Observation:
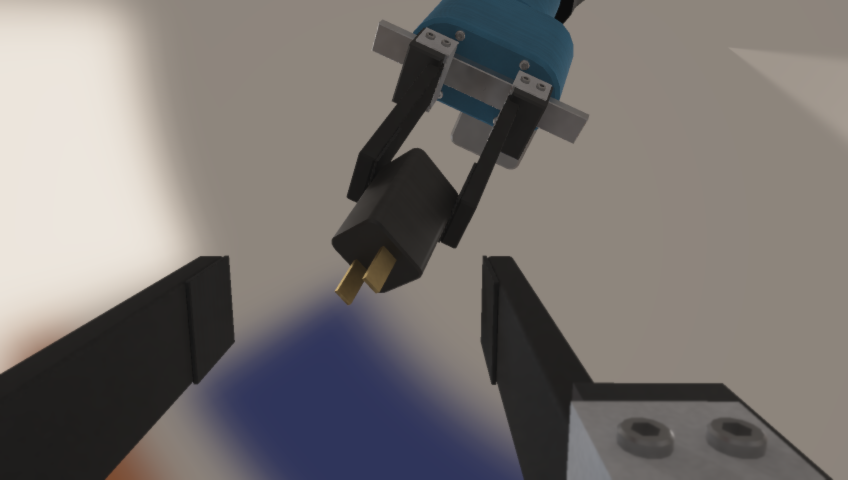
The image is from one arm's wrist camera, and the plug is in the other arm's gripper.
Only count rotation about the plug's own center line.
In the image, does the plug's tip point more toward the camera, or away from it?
Toward
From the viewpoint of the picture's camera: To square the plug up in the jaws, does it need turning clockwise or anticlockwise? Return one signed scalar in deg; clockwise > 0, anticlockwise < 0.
-32
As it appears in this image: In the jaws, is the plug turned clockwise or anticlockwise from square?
Clockwise
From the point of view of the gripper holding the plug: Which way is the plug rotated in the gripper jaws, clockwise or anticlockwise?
Anticlockwise
